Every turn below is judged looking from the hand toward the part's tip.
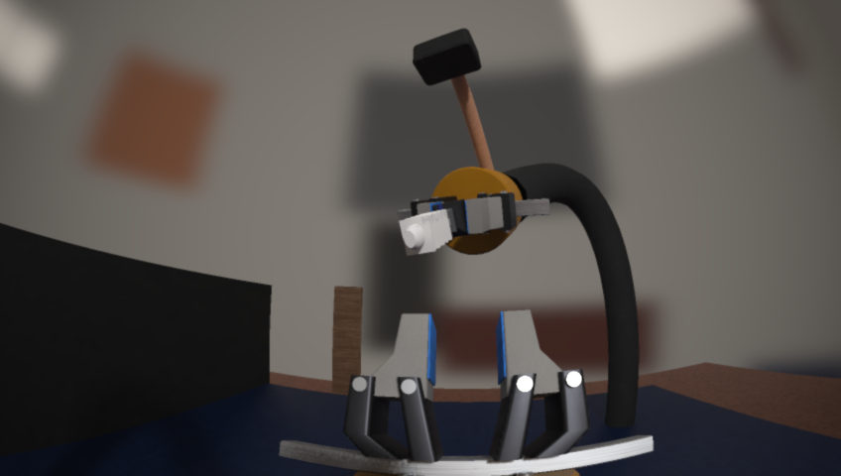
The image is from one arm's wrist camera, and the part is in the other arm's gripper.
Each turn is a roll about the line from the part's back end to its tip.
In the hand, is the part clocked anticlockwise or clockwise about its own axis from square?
Clockwise
